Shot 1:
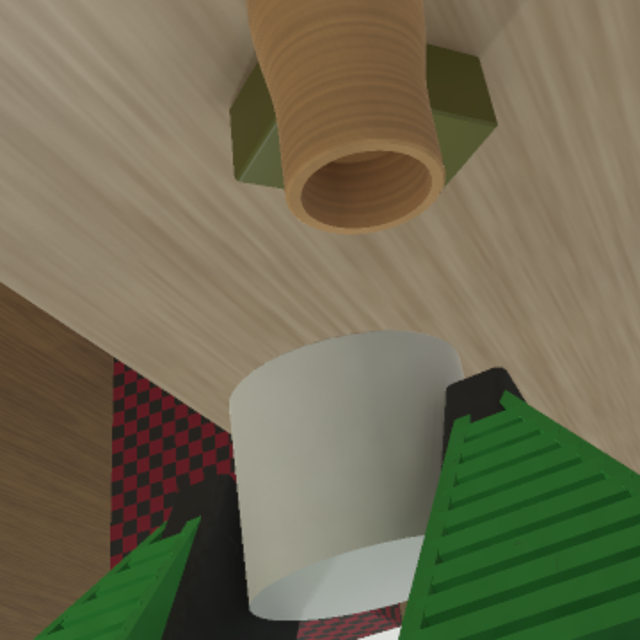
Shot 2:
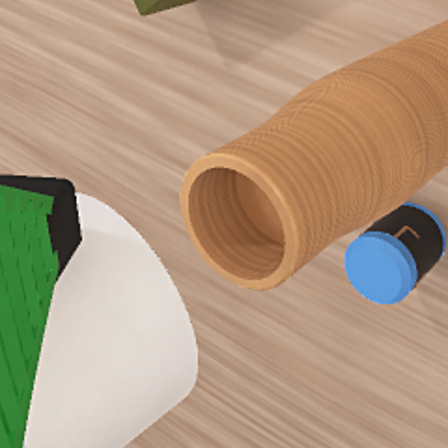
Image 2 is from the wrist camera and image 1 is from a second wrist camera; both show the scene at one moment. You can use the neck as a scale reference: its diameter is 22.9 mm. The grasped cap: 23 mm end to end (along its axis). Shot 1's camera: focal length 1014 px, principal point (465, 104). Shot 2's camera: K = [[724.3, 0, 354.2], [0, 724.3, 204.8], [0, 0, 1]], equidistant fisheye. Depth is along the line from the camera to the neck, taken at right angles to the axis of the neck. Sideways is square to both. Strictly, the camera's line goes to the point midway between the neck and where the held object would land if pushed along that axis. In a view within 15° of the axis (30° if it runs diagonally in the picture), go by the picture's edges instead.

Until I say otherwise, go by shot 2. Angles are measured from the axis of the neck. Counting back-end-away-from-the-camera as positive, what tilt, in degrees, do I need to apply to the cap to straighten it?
-3 degrees

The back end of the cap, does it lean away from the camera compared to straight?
Yes

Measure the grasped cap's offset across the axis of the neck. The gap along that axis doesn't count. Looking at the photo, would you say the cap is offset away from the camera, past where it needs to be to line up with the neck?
No
